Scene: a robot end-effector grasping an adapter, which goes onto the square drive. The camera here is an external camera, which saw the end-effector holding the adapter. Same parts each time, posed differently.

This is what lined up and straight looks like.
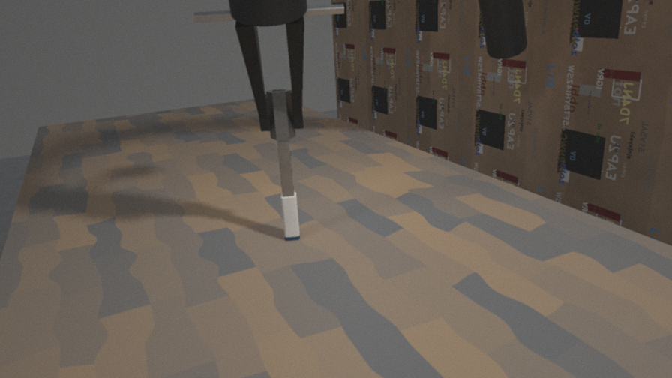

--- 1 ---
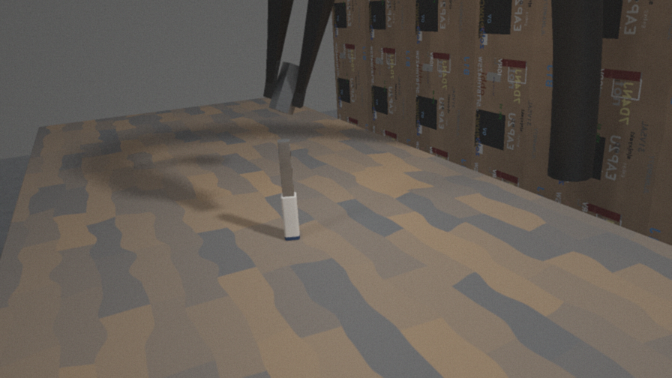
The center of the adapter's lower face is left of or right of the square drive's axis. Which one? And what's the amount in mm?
0 mm

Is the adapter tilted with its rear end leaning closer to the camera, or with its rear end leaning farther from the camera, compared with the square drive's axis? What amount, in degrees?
12 degrees farther

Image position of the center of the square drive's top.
[283, 140]

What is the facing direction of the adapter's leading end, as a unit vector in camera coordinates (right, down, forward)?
[-0.31, 0.94, 0.09]

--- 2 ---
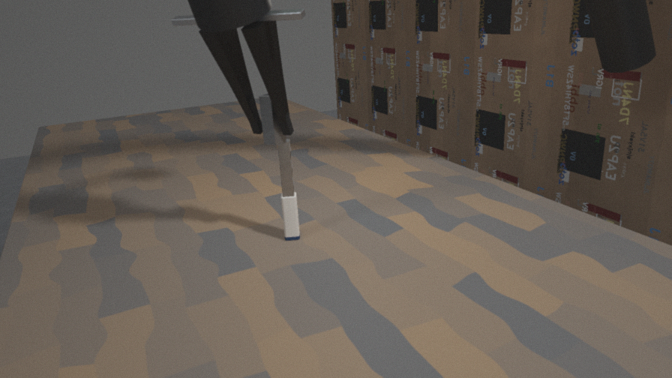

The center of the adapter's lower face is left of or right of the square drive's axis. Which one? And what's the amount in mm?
9 mm left

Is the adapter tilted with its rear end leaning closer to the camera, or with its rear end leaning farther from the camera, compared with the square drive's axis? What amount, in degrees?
0 degrees

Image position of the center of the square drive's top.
[283, 140]

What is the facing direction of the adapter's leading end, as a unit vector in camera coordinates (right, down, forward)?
[0.06, 0.94, 0.34]

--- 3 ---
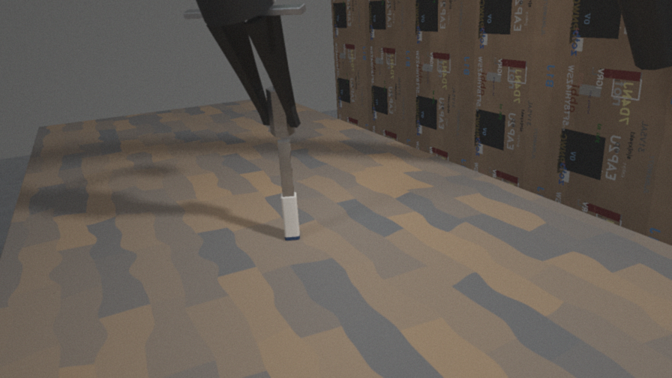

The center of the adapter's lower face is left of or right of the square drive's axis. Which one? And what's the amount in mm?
0 mm

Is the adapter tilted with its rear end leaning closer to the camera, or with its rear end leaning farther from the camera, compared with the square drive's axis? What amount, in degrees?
8 degrees closer

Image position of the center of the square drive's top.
[283, 140]

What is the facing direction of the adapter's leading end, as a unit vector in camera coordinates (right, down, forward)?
[0.05, 0.88, 0.47]

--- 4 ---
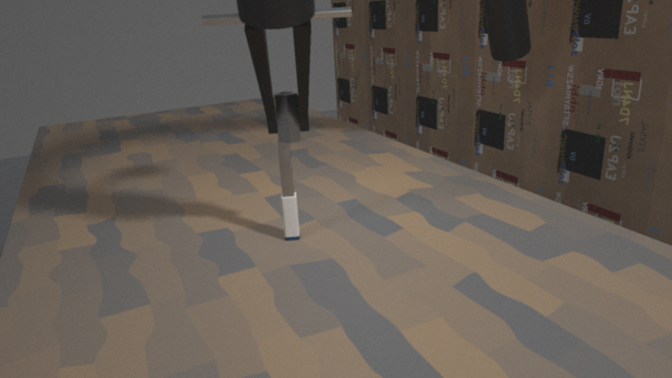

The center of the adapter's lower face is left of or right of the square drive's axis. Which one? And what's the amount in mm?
6 mm right

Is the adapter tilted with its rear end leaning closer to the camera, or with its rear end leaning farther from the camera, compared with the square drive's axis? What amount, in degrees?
0 degrees

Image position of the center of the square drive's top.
[283, 140]

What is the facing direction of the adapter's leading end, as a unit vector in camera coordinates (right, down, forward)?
[0.05, 0.94, 0.34]

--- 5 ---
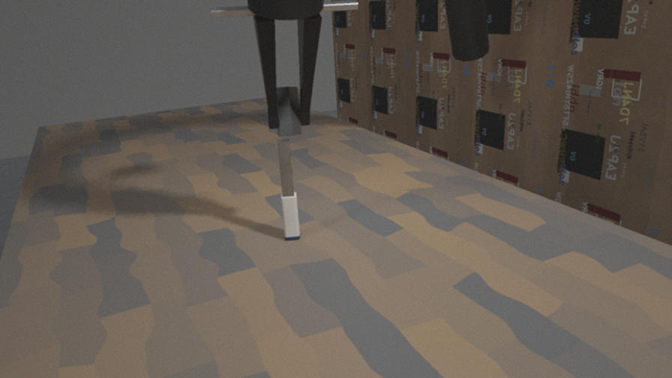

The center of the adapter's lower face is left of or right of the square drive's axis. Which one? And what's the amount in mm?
7 mm right

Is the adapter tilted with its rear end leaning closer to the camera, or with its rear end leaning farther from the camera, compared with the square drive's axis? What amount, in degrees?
14 degrees farther

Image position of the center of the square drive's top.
[283, 140]

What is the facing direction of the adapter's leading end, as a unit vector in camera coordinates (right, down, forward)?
[0.07, 0.99, 0.10]

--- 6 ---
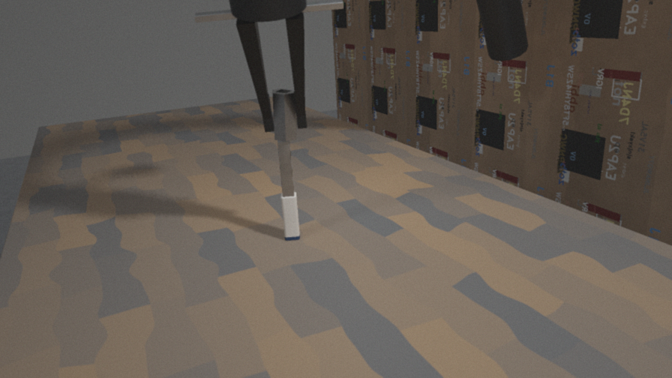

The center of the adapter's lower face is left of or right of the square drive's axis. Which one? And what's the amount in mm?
2 mm right

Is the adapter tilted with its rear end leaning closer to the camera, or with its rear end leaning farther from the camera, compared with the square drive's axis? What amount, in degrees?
5 degrees closer

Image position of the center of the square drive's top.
[283, 140]

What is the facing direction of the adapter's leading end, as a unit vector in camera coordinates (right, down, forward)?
[-0.01, 0.91, 0.42]

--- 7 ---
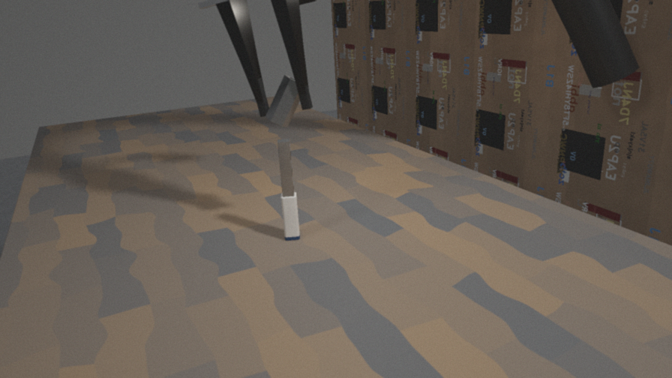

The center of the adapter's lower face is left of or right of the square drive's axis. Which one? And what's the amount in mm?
6 mm left

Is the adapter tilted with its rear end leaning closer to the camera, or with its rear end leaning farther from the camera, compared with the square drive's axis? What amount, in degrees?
0 degrees

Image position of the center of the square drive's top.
[283, 140]

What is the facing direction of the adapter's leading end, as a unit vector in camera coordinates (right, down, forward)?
[-0.45, 0.86, 0.24]
